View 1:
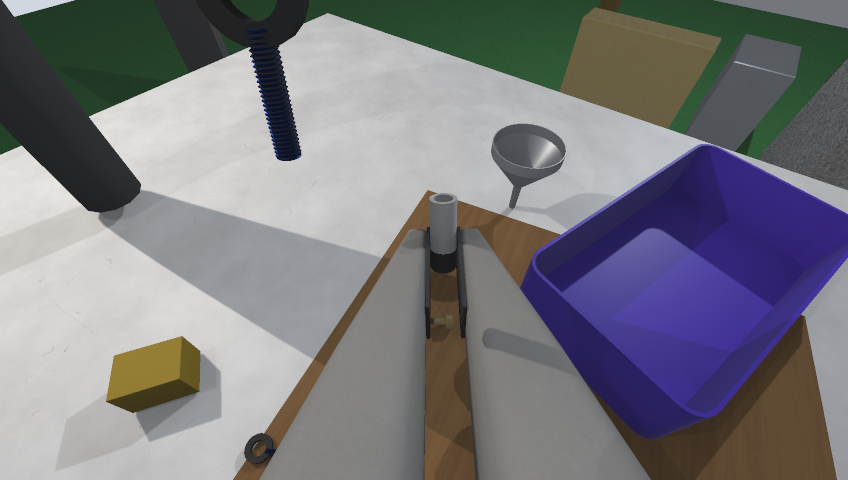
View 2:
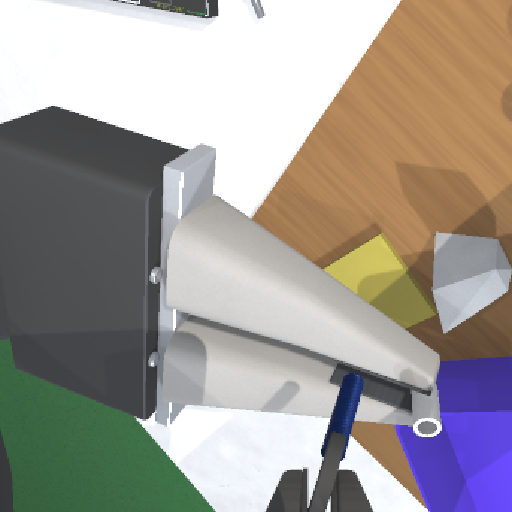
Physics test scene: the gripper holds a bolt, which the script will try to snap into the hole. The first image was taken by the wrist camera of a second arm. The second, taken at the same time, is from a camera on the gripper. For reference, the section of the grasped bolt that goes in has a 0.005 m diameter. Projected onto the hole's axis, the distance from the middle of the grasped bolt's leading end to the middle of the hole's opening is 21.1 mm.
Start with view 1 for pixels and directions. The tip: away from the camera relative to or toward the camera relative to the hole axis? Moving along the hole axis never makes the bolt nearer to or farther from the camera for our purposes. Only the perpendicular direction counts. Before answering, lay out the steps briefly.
View 1: tip at (289, 156), hole at (443, 198)
View 2: tip at (353, 380), hole at (427, 428)
Let g be the gap along the axis, d the offset away from view 1's camera, and s the offset to the right in view 1
s ≈ -34.9 mm
In view 1 it looks 8.4 mm out along the axis: 0.92 g + 0.38 d + 0.07 s = 8.4
In view 2 it looks -15.8 mm across the axis (right is positive): 0.98 d - 0.19 s = -15.8
Solving: g = 21.2 mm, d = -22.9 mm
Final answer: toward
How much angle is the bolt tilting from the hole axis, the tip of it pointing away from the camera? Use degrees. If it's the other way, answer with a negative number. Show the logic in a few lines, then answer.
If it were straight, the bolt would be seen about 75° from end-on
It's seen about 67° from end-on
Its tail end leans 75 - 67 = 8° toward the camera, so its tip points away from the camera
Final answer: +8
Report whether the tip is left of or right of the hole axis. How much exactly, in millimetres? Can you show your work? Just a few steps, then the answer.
Tip at (289, 156), hole at (443, 198)
Gap along the axis ≈ 21.1 mm
Pushed straight in, it lands at (308, 248)
Its miss has a component of 136.5 px left
Scale that way ≈ 3.91 px/mm
Offset = 136.5 / 3.91 = 34.9 mm
Final answer: left, 34.9 mm
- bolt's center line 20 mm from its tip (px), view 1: (262, 42)
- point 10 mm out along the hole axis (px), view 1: (443, 164)
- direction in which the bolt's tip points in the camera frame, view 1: [0.00, 0.80, 0.60]
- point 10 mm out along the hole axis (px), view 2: (429, 454)
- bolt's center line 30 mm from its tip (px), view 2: (323, 487)
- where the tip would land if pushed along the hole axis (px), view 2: (357, 325)
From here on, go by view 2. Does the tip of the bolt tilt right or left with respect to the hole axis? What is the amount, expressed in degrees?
right, 8°
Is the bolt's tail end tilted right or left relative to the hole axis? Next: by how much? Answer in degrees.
left, 8°
